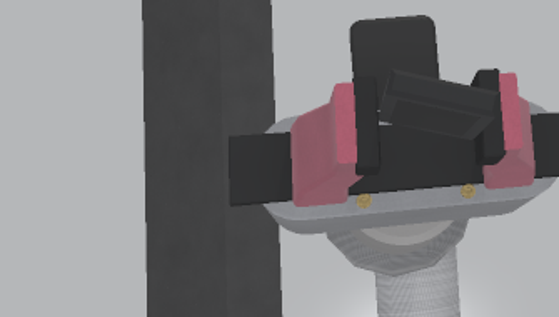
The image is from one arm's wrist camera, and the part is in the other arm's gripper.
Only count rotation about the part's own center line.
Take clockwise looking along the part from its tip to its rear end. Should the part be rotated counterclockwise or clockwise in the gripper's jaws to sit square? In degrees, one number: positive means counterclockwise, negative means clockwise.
16
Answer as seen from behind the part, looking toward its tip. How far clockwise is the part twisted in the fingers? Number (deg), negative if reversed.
-16
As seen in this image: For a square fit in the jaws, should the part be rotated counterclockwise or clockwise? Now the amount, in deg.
Counterclockwise, 16°
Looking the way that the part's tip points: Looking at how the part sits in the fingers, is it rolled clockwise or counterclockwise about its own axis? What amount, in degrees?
Counterclockwise, 16°
